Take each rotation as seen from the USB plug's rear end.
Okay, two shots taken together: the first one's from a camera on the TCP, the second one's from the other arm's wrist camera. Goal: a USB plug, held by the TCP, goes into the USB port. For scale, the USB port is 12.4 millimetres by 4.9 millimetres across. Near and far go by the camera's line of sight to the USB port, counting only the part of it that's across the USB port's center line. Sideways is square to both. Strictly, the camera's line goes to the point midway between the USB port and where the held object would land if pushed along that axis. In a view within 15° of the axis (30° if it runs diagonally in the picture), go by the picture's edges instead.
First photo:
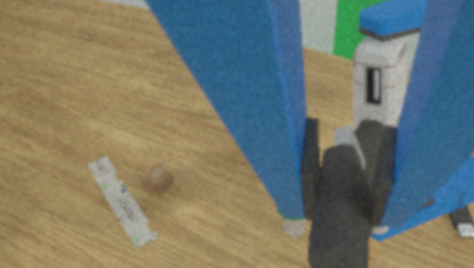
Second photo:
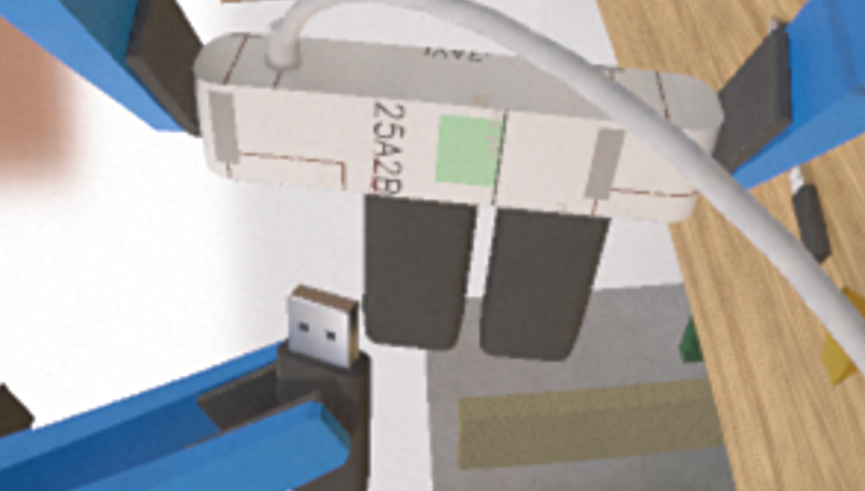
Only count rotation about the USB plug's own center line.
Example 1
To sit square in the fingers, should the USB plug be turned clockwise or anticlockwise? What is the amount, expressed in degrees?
23.5° clockwise
